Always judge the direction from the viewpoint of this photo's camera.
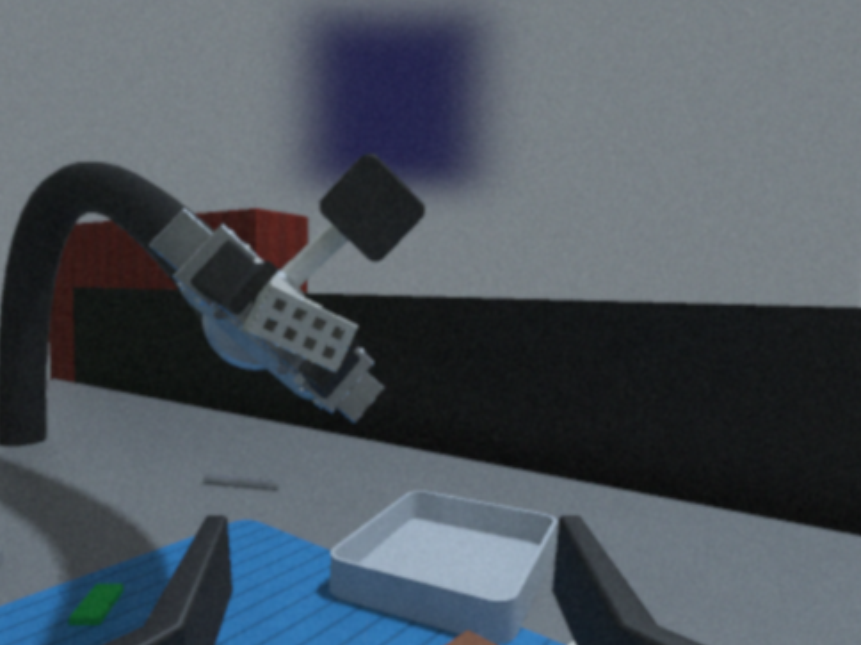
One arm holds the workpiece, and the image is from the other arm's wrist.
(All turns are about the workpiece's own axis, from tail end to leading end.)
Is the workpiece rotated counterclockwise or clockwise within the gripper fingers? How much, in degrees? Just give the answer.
counterclockwise, 16.0°
